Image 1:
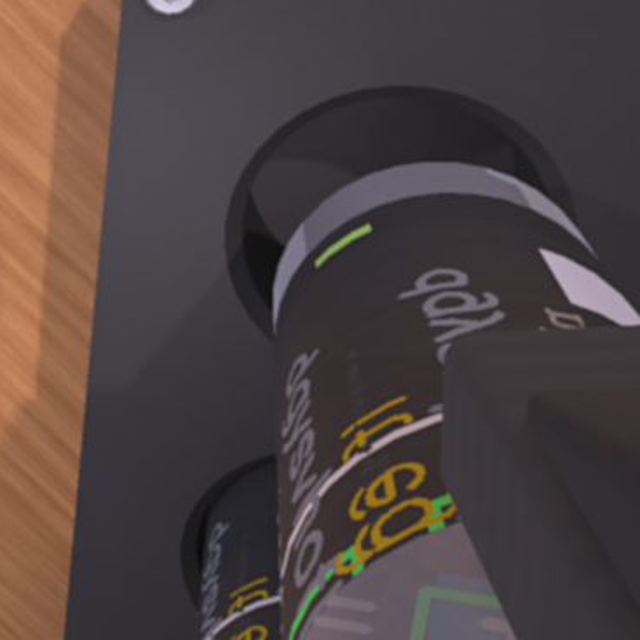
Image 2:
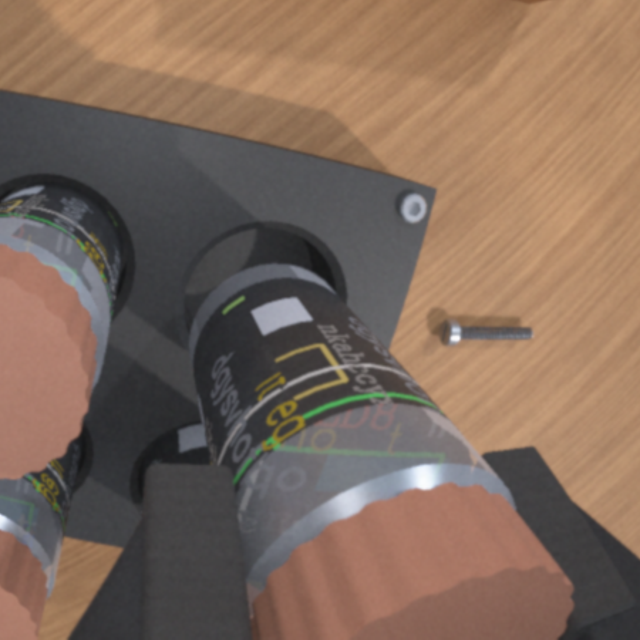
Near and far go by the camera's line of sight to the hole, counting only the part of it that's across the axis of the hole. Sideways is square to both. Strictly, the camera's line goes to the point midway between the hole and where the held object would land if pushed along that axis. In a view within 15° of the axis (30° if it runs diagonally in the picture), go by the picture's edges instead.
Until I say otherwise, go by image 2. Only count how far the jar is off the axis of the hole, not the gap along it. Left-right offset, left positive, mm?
2 mm
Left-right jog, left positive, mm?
-2 mm
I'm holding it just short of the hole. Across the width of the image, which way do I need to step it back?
To the right.
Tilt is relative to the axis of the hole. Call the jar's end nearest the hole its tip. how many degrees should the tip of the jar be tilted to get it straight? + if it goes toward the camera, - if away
-2°
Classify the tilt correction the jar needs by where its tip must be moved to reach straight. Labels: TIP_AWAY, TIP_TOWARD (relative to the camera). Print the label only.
TIP_AWAY
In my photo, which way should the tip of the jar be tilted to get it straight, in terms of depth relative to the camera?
Away from the camera
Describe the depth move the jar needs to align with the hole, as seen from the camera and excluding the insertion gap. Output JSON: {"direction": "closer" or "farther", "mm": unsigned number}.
{"direction": "closer", "mm": 2}
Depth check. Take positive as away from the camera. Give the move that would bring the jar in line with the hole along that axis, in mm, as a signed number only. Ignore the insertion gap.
-2
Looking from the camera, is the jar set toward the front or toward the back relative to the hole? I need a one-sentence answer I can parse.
It is set toward the back.
